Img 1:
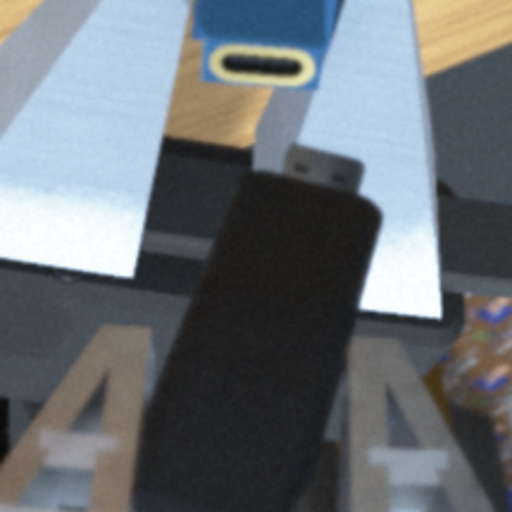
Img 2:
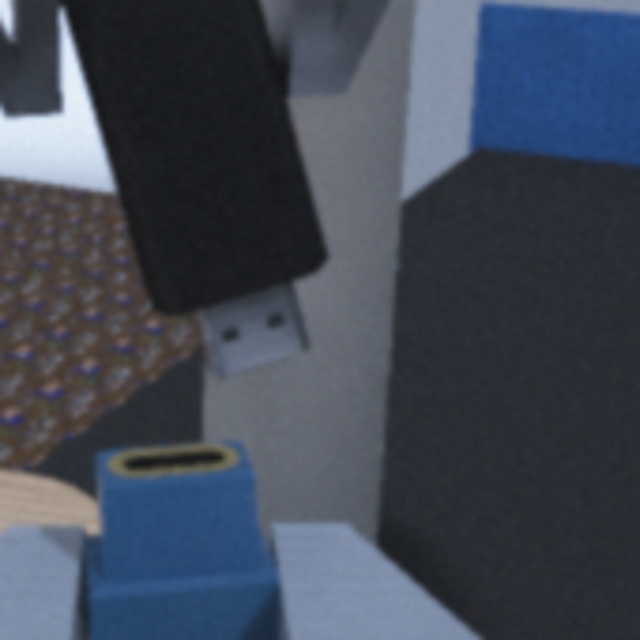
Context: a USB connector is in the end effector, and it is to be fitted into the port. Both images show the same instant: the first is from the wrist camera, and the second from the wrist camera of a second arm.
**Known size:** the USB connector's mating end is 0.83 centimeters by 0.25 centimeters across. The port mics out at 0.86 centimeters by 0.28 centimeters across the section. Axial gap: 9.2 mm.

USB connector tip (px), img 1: [325, 157]
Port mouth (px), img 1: [261, 65]
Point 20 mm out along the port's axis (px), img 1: [255, 214]
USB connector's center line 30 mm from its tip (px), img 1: [240, 413]
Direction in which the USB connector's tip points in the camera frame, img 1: [0.31, -0.65, 0.69]
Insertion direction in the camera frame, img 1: [0.08, -0.68, 0.73]
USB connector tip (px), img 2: [260, 361]
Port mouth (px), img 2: [173, 460]
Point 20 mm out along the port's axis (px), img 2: [163, 223]
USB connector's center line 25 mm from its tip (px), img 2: [175, 60]
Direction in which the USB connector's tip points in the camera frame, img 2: [0.27, 0.94, 0.18]
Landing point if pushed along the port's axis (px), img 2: [264, 471]
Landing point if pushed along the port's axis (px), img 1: [324, 93]

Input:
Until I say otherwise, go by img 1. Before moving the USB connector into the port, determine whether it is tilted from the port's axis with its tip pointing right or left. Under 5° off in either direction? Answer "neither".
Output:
Right

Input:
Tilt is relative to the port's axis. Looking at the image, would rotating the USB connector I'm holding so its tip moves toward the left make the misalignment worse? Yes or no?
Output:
No

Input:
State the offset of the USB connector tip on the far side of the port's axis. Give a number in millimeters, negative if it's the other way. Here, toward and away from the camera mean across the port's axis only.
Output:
3.9

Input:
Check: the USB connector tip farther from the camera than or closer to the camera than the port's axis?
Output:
Farther
